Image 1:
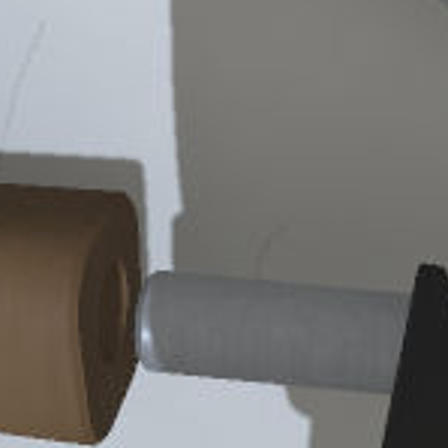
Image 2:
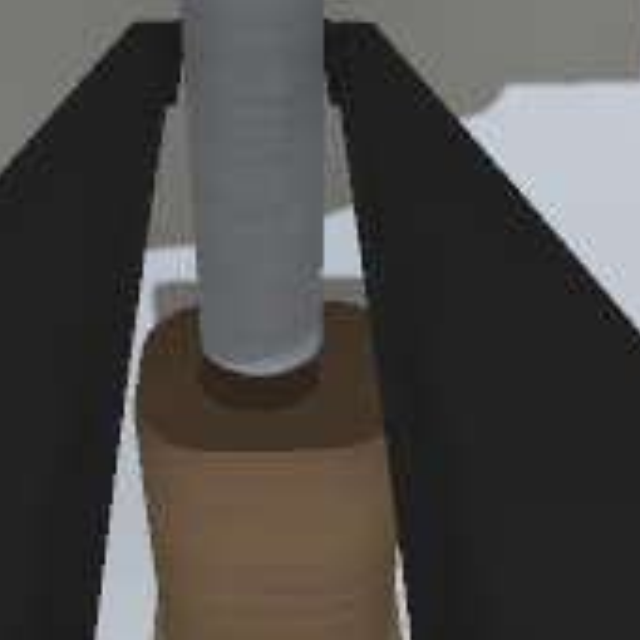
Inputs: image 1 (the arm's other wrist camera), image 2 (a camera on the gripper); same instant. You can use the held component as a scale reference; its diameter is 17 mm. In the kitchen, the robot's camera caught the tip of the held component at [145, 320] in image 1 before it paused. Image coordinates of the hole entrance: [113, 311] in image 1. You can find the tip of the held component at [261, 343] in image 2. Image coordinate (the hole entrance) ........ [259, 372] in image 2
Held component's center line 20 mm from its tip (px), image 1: [262, 331]
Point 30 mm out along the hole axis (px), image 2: [253, 196]
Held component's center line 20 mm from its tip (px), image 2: [258, 225]
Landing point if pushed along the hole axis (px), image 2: [262, 376]
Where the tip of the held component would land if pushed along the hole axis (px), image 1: [111, 316]
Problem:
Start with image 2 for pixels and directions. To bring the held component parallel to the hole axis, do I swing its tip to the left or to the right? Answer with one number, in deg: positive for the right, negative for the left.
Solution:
0
